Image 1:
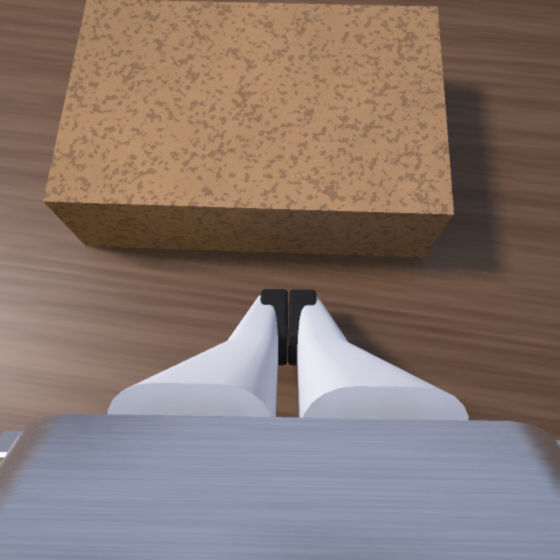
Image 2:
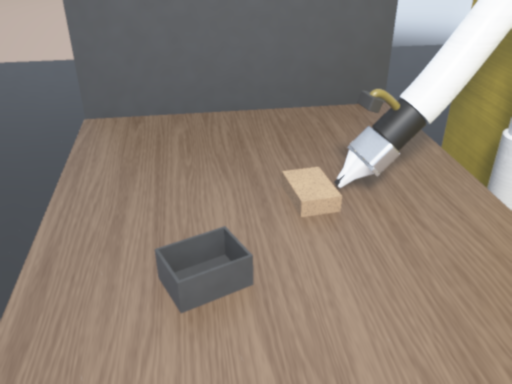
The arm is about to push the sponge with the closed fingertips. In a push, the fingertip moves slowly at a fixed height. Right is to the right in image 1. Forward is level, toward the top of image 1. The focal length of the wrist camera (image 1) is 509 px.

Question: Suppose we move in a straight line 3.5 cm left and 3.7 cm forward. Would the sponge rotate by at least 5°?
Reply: Yes.
